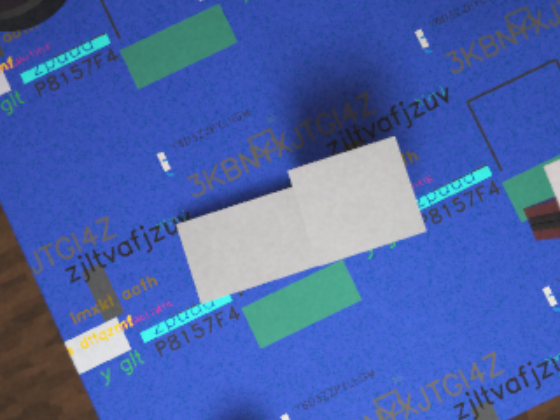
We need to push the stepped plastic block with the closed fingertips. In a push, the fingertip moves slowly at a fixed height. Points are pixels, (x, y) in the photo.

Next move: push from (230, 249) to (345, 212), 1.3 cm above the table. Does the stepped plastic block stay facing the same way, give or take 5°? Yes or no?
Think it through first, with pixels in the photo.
In the photo, it goes mostly right.
The center of mass is at (335, 213).
The push's line passes through the center of mass.
Pushing right, through the center of mass, slides it with almost no turn.
Answer: Yes
